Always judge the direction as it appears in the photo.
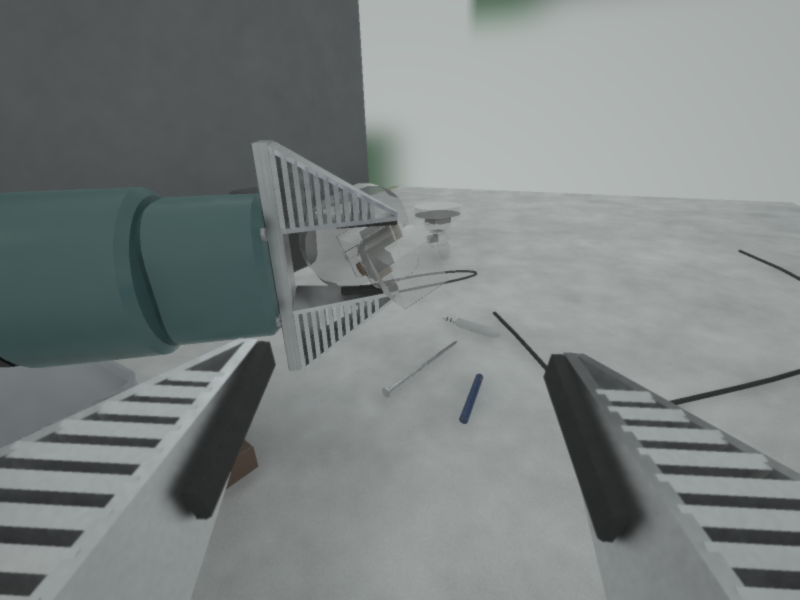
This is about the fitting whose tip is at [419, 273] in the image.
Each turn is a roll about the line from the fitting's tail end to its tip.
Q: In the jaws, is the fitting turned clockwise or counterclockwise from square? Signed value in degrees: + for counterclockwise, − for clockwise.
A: 21

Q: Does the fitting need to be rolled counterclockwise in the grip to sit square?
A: No
